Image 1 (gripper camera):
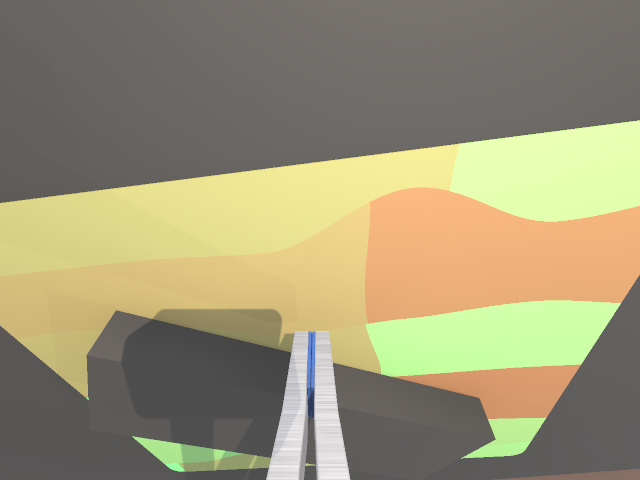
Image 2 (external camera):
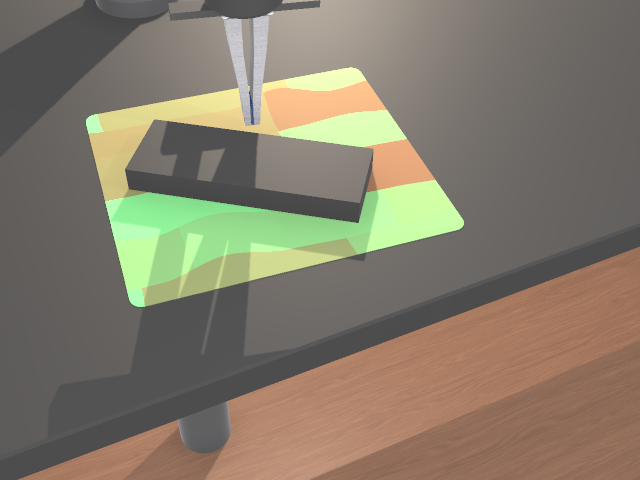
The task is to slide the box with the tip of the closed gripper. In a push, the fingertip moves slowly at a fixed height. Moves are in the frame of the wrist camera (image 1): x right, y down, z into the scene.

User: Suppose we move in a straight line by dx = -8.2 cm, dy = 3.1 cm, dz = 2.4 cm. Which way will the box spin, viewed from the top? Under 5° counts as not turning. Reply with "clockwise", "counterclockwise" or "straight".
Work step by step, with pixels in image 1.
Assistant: The push goes from (312, 348) to (136, 397).
In image 1, it goes mostly left.
The center of mass is at (298, 412). Projected to the push's height, it's at (297, 421).
The push's line passes above the center of mass.
Pushing left, above the center of mass, turns it counterclockwise.
Answer: counterclockwise
